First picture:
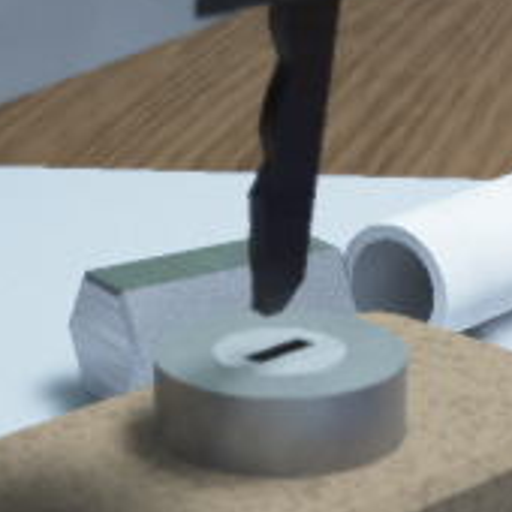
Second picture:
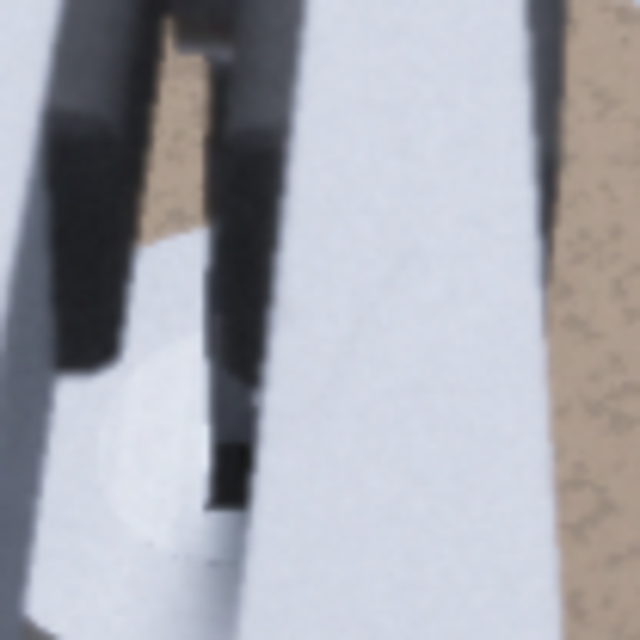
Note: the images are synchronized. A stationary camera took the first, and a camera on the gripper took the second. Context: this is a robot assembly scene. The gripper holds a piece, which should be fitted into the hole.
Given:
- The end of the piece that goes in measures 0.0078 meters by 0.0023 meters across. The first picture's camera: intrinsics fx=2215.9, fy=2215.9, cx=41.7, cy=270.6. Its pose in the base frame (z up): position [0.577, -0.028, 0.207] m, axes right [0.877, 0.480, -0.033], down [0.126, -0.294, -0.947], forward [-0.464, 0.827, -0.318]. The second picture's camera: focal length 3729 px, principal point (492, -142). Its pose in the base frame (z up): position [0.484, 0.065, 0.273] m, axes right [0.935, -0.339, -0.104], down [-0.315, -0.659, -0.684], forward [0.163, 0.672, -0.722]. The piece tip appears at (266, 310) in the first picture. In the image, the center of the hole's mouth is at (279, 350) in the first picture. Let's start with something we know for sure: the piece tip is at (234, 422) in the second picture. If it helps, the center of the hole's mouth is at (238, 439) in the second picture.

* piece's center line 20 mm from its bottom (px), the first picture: (288, 129)
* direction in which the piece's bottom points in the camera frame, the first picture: [-0.07, 0.90, 0.43]
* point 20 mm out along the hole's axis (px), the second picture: (169, 180)
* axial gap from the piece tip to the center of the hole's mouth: 5.4 mm
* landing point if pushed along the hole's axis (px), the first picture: (266, 359)
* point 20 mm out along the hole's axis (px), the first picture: (279, 165)
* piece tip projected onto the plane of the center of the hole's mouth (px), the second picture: (252, 487)
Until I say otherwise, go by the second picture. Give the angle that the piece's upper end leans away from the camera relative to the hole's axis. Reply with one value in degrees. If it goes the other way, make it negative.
-3
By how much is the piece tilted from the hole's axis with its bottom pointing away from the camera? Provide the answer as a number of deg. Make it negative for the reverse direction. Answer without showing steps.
3
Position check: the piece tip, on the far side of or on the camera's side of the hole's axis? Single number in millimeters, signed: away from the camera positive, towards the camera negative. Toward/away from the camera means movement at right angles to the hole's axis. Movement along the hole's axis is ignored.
-2.9
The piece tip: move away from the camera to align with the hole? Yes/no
yes
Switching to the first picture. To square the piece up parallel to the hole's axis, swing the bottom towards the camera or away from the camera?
towards
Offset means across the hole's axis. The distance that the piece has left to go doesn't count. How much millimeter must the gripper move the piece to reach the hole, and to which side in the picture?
1.3 mm to the right
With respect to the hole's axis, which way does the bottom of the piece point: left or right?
left
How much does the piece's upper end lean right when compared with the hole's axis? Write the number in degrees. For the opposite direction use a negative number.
6
